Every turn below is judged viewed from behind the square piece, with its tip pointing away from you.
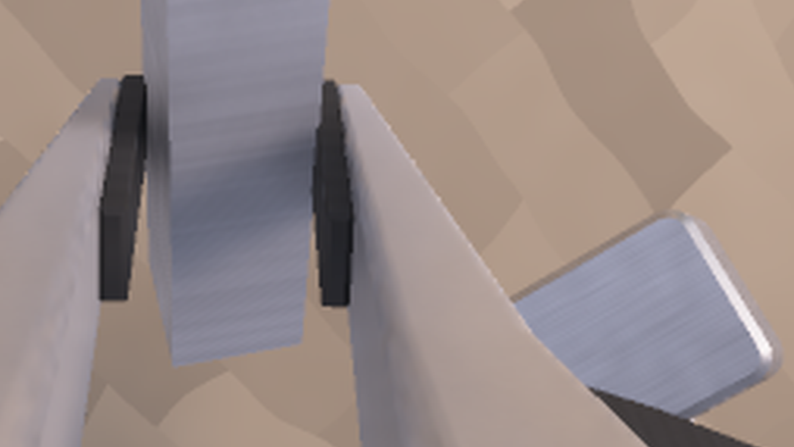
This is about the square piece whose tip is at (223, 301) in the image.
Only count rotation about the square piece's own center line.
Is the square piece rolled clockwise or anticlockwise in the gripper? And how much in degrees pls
Anticlockwise, 13.4 deg
